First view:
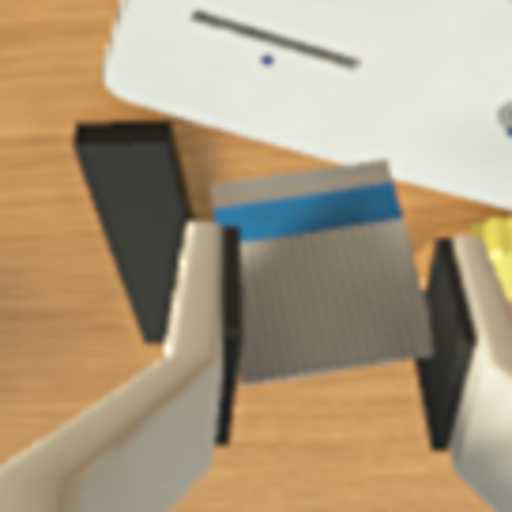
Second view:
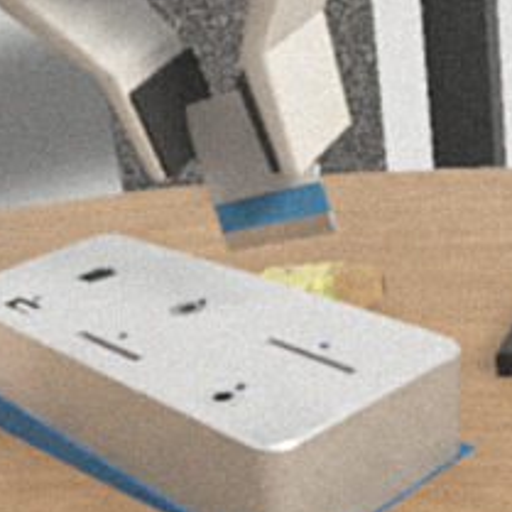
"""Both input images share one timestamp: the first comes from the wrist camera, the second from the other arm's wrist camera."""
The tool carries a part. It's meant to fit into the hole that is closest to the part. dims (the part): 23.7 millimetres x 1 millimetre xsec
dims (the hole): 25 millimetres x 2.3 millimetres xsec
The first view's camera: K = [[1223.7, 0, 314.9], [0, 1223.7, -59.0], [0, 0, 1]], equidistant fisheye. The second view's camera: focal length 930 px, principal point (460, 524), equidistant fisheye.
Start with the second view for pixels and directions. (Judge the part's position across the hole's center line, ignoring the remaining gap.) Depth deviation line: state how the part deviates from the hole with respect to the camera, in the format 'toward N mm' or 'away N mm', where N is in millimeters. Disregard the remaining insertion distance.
away 4 mm
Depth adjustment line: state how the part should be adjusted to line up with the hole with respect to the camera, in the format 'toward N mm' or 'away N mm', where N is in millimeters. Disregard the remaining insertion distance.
toward 4 mm
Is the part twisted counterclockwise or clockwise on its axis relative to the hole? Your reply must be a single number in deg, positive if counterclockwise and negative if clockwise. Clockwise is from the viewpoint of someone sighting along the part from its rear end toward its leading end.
21
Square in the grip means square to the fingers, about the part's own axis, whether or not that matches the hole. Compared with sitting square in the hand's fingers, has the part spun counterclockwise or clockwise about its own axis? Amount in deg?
counterclockwise, 9°
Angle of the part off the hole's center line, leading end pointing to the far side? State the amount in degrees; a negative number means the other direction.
-6
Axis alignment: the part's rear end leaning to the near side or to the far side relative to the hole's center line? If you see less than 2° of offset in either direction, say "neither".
far side
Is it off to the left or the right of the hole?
left
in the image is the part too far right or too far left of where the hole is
too far left
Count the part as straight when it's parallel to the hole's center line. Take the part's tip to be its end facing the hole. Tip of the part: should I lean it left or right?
Left.
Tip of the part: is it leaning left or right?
Right.
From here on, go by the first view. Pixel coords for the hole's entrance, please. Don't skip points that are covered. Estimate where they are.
(276, 41)
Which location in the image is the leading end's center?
(299, 174)
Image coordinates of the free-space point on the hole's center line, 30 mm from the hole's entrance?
(252, 210)
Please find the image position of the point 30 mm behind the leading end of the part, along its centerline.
(340, 369)
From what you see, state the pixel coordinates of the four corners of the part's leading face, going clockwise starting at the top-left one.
(209, 184), (387, 158), (387, 163), (210, 189)
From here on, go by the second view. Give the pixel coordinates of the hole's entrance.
(309, 353)
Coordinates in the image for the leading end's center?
(281, 241)
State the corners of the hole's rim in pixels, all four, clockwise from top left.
(262, 340), (271, 336), (359, 369), (350, 373)
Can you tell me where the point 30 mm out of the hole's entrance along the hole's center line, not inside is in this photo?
(298, 207)
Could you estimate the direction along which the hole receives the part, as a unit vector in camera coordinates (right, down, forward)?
[-0.01, 0.80, 0.59]
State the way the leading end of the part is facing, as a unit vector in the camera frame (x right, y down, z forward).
[0.23, 0.82, 0.53]
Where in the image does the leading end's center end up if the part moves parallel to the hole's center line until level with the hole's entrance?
(289, 346)
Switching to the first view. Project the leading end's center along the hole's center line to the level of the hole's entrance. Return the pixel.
(313, 52)
